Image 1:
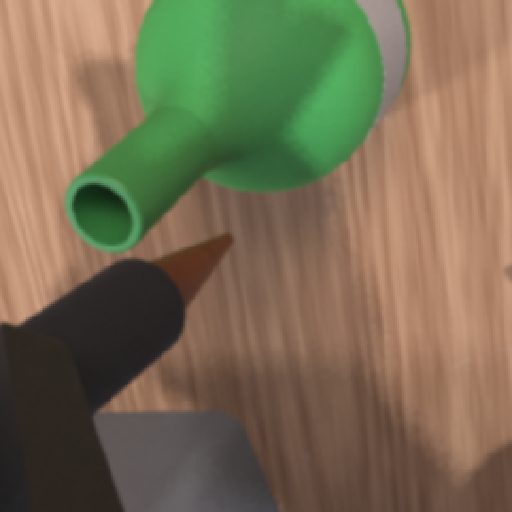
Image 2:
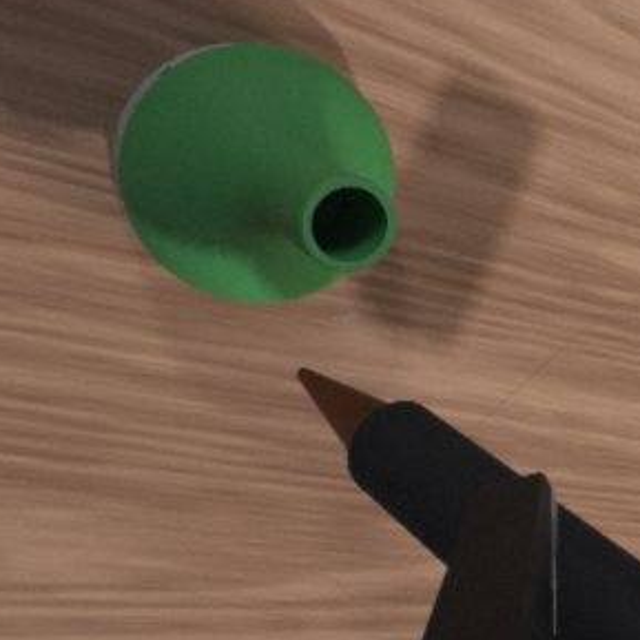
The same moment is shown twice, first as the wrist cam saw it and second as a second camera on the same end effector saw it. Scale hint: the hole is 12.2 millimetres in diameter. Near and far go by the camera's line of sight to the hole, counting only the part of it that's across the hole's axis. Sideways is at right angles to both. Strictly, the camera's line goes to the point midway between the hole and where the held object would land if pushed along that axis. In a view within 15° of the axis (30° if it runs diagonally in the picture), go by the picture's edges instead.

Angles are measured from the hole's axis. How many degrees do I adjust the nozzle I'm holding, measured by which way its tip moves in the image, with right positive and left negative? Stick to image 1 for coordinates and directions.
-7.1°

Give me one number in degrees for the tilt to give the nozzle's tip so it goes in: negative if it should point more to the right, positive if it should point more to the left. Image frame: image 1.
+7.1°

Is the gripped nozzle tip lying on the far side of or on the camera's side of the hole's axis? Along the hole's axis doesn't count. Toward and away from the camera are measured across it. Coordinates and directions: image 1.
camera's side

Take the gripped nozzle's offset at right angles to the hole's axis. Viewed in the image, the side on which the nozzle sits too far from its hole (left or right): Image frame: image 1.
Right

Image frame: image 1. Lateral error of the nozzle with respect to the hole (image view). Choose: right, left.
Right

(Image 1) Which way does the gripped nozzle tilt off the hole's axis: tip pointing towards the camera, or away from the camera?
away

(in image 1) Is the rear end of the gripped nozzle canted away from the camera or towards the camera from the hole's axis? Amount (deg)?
towards, 9.3°
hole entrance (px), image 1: (102, 214)
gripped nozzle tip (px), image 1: (228, 239)
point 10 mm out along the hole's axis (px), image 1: (72, 242)
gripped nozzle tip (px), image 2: (302, 373)
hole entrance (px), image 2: (349, 224)
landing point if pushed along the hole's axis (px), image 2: (299, 370)
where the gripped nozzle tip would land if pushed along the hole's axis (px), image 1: (233, 233)

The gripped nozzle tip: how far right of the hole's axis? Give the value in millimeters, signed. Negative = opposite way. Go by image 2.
-9.6
